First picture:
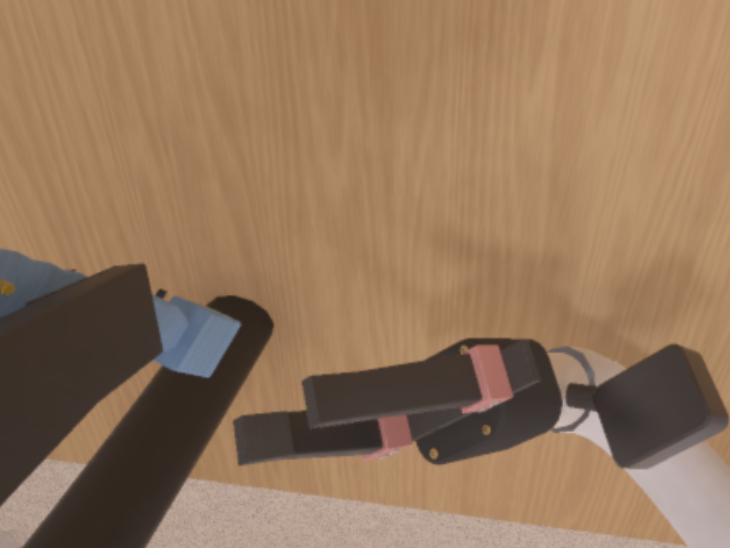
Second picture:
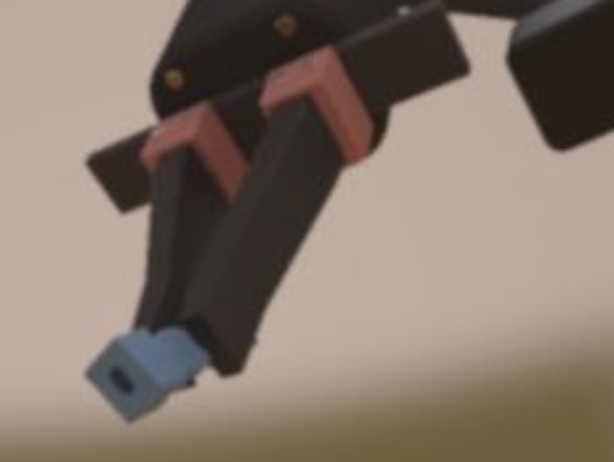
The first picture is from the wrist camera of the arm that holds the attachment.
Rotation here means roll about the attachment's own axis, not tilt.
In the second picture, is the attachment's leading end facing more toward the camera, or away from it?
toward
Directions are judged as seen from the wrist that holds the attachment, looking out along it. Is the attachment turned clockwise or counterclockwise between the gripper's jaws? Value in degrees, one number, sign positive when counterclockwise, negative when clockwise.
-27
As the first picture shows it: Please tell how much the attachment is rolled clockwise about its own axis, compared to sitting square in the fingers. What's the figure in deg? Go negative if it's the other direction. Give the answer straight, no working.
27
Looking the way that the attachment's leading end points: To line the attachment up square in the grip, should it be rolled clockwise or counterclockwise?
counterclockwise
